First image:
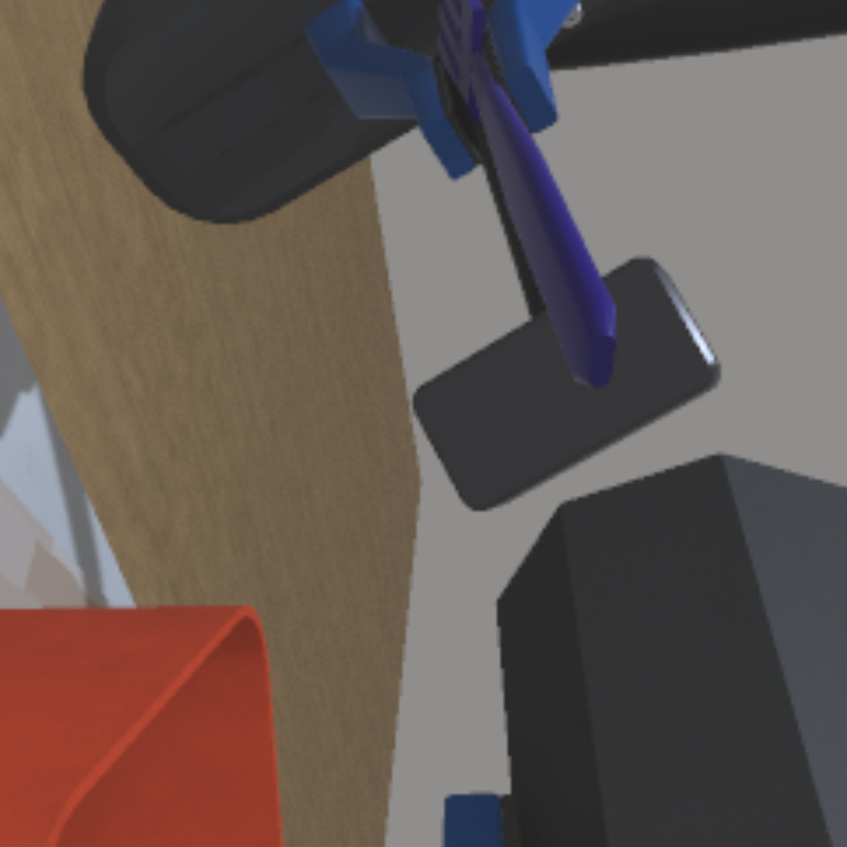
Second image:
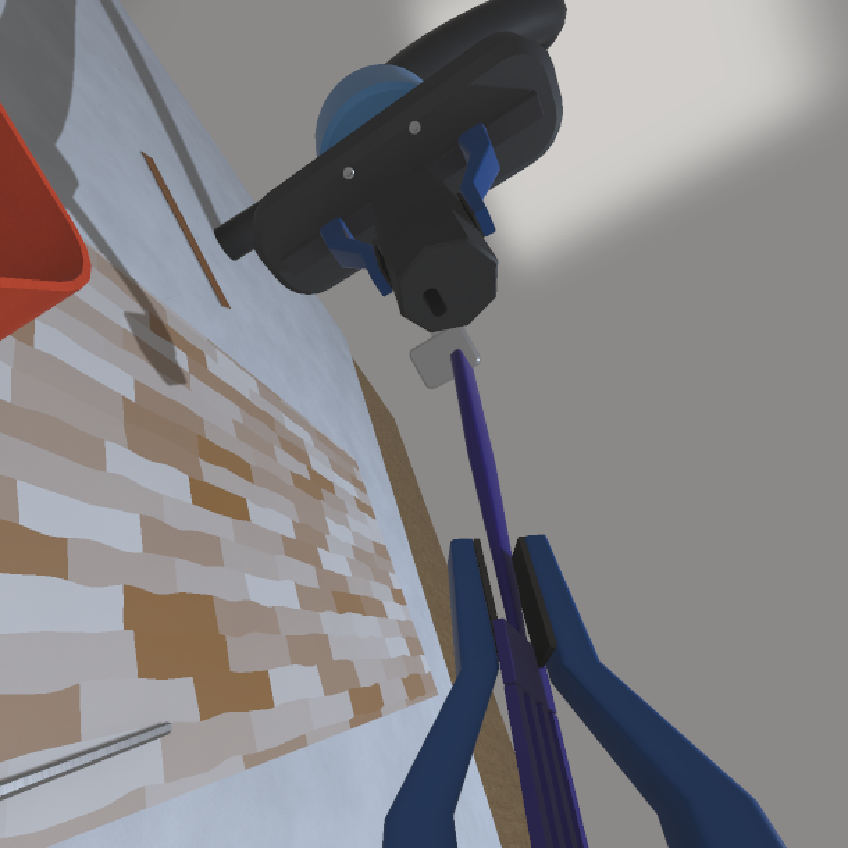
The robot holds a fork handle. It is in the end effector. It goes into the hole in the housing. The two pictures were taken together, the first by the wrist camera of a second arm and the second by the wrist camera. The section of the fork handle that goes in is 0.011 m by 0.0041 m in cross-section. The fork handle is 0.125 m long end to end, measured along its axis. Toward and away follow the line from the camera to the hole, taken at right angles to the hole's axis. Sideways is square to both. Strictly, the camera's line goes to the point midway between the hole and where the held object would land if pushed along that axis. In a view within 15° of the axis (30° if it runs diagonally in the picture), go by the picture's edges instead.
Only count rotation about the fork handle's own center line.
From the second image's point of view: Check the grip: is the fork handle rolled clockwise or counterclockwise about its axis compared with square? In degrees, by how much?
counterclockwise, 31.9 degrees

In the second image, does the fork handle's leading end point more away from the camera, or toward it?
away

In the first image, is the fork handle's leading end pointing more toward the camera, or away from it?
toward
